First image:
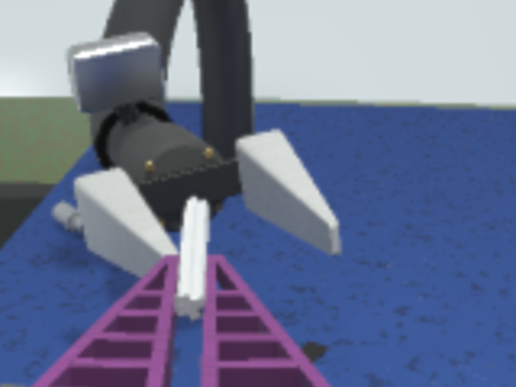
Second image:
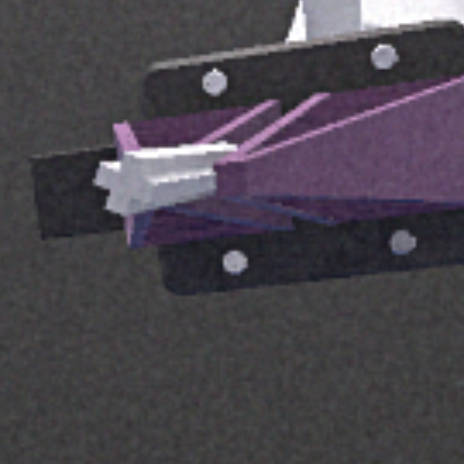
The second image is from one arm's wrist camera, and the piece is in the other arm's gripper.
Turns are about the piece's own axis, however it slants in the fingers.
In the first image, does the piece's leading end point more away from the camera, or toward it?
Away

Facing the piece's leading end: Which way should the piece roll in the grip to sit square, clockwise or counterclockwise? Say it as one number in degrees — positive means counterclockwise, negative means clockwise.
27
